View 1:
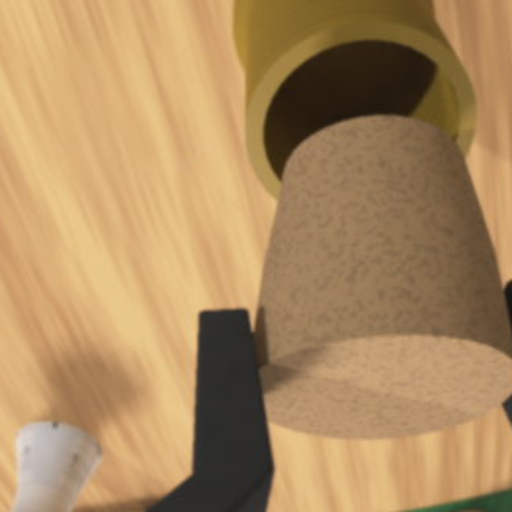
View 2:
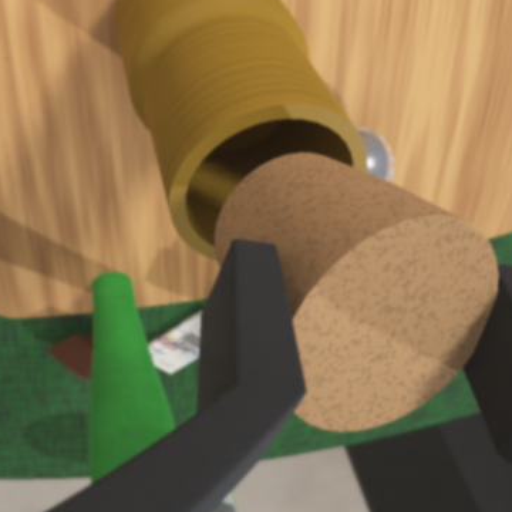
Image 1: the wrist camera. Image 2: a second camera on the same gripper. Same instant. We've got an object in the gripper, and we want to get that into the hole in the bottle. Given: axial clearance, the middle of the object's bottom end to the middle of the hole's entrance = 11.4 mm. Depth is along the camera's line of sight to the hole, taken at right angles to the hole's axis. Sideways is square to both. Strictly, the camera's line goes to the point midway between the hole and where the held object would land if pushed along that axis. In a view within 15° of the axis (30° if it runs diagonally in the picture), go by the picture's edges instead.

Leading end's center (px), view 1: [374, 178]
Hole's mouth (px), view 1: [362, 132]
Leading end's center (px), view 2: [290, 227]
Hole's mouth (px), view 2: [271, 191]
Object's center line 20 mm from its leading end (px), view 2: [347, 283]
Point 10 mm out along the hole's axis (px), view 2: [287, 227]
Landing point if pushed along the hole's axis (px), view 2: [271, 186]
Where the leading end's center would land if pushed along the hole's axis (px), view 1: [364, 138]
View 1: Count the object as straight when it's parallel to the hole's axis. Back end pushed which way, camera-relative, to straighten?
Toward the camera.
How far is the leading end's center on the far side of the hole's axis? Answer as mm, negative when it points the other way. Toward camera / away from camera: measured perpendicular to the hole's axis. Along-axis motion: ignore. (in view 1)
+1.2
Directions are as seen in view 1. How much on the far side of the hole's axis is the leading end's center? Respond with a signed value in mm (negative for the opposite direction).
+1.2
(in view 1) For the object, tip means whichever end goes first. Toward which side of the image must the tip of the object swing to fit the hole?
Left
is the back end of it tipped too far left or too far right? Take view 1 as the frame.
left
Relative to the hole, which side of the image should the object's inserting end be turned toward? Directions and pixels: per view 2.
Right
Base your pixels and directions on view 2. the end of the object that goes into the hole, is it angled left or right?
left
